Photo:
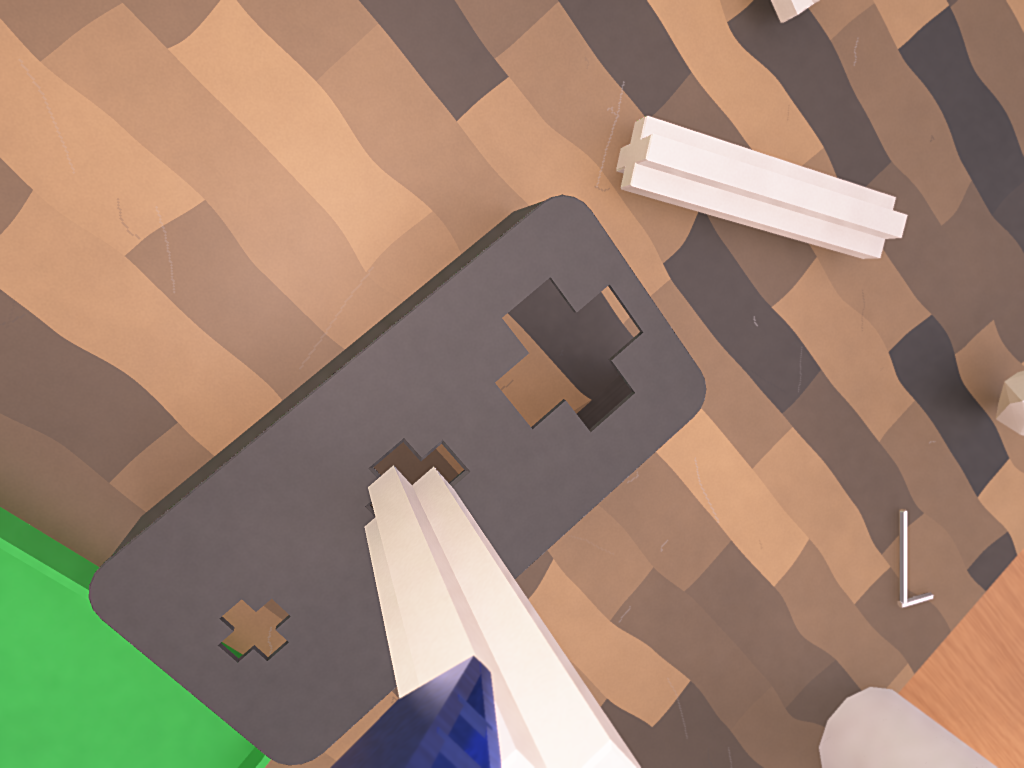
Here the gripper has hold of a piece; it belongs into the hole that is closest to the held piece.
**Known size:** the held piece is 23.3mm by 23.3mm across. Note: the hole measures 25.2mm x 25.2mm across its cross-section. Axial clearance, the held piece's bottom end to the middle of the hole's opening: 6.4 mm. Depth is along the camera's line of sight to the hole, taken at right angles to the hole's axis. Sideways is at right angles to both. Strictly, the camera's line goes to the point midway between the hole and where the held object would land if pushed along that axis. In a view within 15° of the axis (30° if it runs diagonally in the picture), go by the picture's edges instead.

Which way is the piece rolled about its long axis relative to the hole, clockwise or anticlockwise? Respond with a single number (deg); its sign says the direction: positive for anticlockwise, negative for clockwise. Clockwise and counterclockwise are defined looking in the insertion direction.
0
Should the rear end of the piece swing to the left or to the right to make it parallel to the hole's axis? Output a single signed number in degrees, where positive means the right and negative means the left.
-1
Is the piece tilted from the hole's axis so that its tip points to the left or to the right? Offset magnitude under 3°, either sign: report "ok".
ok
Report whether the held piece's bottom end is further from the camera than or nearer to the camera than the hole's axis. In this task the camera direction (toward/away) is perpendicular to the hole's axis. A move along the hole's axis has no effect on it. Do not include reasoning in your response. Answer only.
further
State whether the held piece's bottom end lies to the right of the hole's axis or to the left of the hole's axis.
left
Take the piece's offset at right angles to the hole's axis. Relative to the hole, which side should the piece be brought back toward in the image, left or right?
Right
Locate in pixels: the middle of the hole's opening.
[418, 488]
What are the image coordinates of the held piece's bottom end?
[409, 507]
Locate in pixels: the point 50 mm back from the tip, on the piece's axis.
[446, 593]
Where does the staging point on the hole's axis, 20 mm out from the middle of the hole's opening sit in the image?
[430, 514]
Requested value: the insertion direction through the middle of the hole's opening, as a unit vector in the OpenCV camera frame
[-0.27, -0.15, 0.95]
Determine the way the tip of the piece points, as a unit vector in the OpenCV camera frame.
[-0.28, -0.14, 0.95]
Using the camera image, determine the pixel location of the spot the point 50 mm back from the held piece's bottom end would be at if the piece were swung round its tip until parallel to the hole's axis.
[443, 594]
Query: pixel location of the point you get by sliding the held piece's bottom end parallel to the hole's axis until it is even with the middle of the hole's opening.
[406, 499]
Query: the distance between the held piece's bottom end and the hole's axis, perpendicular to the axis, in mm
4.3 mm
